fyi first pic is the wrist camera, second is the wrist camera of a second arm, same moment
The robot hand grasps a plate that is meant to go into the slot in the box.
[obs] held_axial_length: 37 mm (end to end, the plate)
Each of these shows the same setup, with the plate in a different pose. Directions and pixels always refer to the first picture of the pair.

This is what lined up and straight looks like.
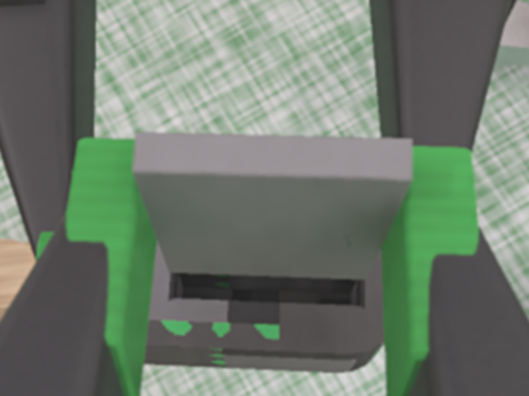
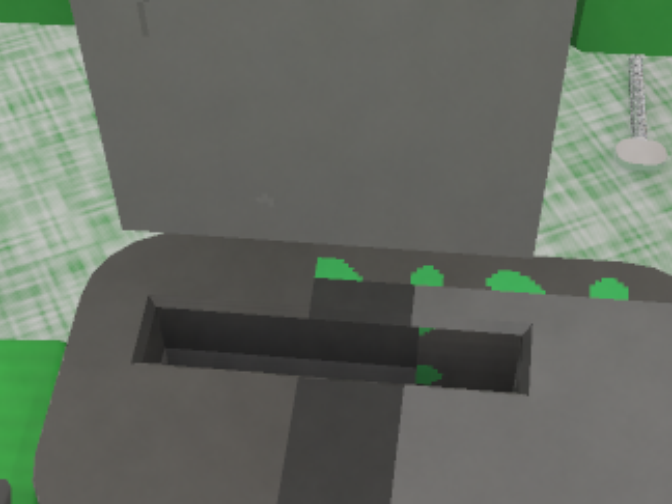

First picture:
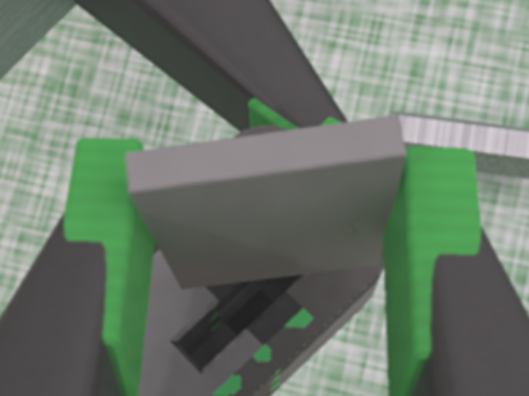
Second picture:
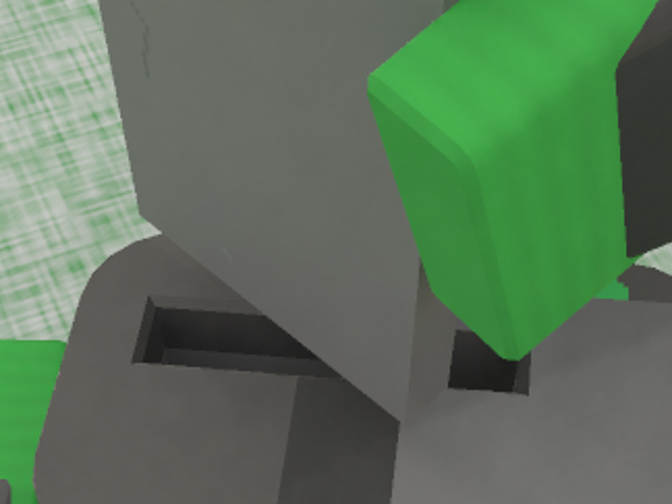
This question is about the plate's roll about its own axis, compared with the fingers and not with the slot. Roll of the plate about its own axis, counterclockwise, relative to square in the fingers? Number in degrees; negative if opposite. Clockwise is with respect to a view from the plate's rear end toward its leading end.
+9
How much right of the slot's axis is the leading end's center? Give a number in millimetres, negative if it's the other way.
+2.2
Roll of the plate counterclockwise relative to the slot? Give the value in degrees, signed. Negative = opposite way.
-37
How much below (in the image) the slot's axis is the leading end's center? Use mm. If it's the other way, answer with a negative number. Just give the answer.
-2.1
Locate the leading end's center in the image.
(277, 262)
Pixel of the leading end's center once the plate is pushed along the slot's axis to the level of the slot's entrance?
(277, 271)
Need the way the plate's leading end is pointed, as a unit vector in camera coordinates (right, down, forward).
[0.12, 0.26, 0.96]

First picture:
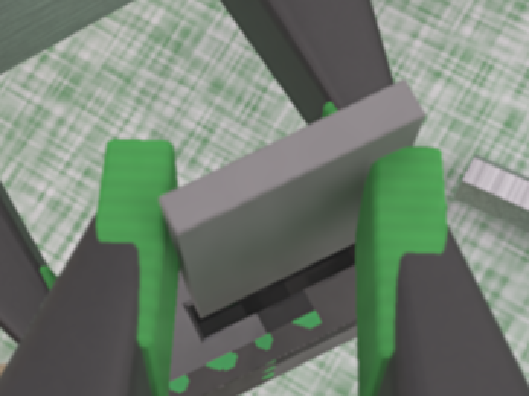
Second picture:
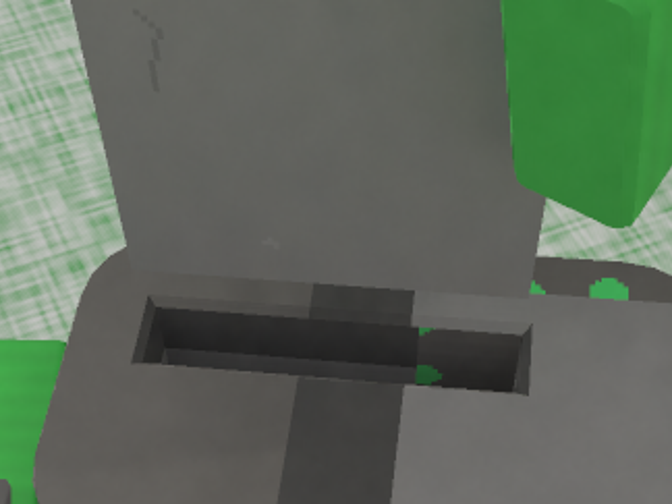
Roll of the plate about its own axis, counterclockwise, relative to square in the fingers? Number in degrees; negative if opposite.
+29
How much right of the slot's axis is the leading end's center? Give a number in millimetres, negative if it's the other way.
-0.2
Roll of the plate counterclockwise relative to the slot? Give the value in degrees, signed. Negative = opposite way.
0
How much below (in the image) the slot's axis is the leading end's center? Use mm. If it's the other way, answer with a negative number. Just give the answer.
-0.1
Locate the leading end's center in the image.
(282, 261)
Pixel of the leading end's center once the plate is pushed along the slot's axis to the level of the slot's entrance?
(280, 278)
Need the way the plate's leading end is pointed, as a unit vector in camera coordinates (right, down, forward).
[0.06, 0.25, 0.97]

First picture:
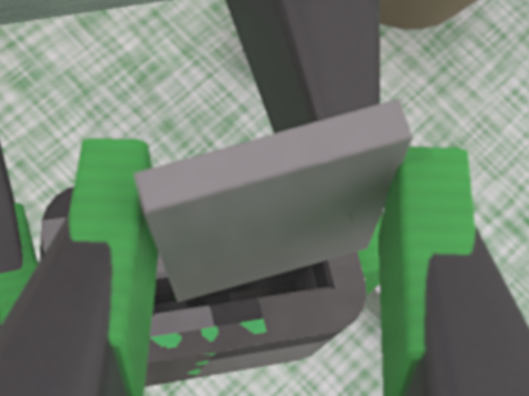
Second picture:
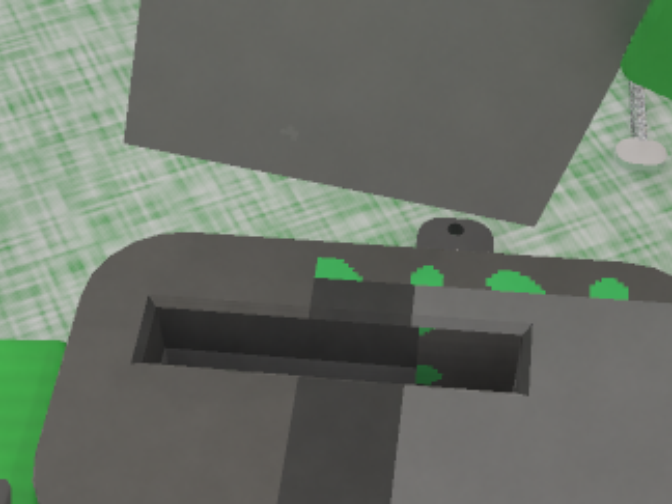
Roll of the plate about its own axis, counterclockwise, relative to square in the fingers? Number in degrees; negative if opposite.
+19
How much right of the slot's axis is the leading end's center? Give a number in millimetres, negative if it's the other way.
+0.1
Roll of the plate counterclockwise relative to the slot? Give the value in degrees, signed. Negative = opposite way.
+4
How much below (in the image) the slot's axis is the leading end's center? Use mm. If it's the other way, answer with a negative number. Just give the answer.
+1.9
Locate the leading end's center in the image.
(268, 261)
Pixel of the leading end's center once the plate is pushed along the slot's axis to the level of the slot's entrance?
(242, 294)
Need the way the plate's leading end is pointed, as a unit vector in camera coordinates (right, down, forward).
[0.06, 0.25, 0.97]

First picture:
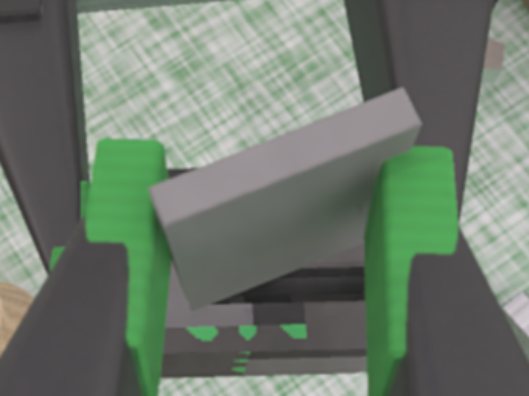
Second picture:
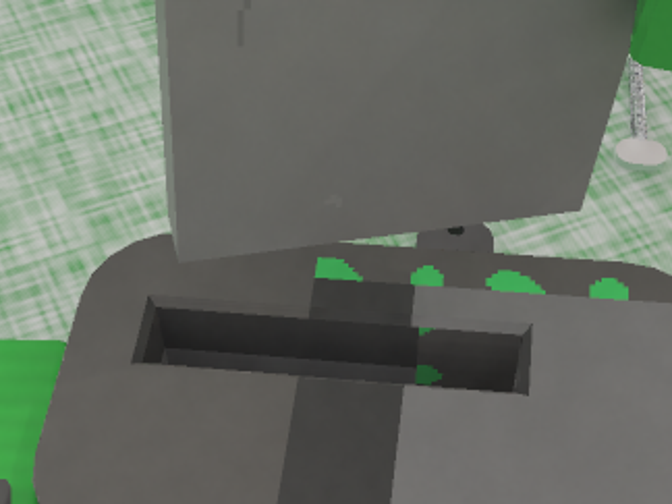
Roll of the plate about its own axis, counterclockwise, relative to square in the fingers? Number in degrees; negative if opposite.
+25
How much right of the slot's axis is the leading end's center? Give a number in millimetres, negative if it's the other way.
-2.6
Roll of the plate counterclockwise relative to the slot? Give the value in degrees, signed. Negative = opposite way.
+20
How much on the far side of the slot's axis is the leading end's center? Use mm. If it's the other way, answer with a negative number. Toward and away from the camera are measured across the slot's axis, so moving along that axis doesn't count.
-1.6
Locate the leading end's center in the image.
(276, 261)
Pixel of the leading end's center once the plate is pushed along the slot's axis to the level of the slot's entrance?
(268, 288)
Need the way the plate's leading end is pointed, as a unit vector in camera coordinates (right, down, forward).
[0.06, 0.25, 0.97]
